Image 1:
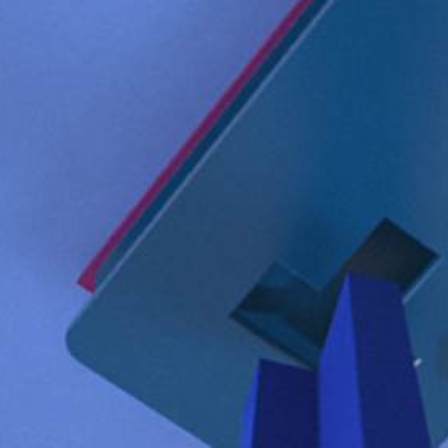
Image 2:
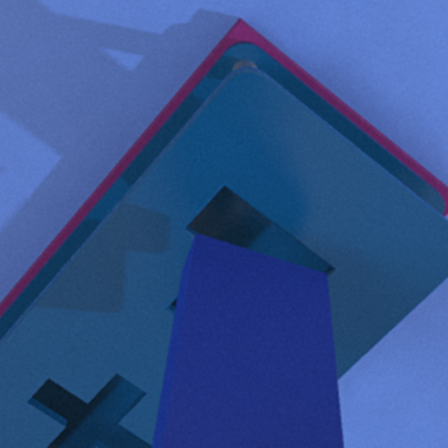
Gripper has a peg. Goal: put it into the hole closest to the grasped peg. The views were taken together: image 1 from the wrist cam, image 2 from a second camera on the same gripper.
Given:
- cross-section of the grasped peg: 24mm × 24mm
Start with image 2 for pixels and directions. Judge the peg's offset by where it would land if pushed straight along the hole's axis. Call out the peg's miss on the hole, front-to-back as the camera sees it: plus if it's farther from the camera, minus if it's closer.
-1.3 mm
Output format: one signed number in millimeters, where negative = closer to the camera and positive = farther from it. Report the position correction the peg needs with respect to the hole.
1.3
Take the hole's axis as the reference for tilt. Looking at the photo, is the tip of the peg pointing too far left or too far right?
It's pointing too far right.
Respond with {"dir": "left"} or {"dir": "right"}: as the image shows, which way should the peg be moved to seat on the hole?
{"dir": "left"}
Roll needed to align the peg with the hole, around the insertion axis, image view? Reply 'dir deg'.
cw 21
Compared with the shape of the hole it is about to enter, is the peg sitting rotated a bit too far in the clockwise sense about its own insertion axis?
No
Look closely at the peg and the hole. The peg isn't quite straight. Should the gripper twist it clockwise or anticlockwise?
clockwise
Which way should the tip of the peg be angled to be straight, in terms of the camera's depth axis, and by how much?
Away from the camera, 5°
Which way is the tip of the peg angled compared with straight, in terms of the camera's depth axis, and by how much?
Toward the camera, 5°
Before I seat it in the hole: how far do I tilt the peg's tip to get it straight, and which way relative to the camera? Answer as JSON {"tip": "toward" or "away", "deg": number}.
{"tip": "away", "deg": 5}
